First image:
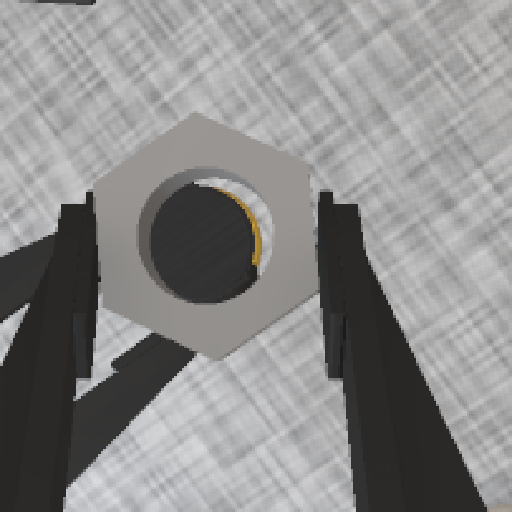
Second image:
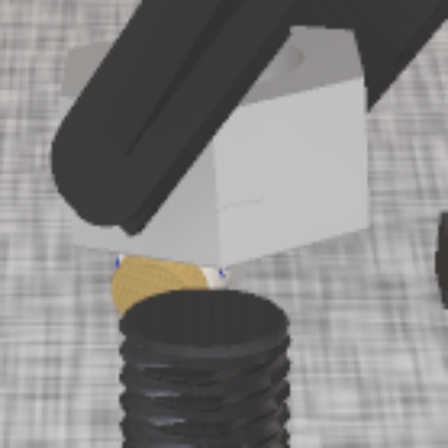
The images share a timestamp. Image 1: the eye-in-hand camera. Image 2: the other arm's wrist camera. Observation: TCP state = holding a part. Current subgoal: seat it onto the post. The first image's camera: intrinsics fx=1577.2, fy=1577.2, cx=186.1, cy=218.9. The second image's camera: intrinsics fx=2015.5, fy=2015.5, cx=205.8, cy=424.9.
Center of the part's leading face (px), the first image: (213, 242)
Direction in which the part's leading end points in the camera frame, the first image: [0.09, 0.07, 0.99]
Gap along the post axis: 9 mm
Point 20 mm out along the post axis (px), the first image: (189, 241)
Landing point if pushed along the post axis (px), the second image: (220, 307)
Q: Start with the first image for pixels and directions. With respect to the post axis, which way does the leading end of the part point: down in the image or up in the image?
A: Down
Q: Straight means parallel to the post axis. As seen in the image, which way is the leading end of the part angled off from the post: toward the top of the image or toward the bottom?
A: bottom
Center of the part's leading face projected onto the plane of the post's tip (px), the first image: (215, 242)
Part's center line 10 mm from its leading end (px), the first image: (207, 237)
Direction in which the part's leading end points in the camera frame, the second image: [0.07, 0.90, 0.44]
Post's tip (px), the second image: (204, 316)
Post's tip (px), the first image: (195, 243)
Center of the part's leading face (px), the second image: (220, 210)
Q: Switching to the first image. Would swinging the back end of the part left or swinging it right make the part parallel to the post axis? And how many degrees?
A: 3 deg right
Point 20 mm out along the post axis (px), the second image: (204, 101)
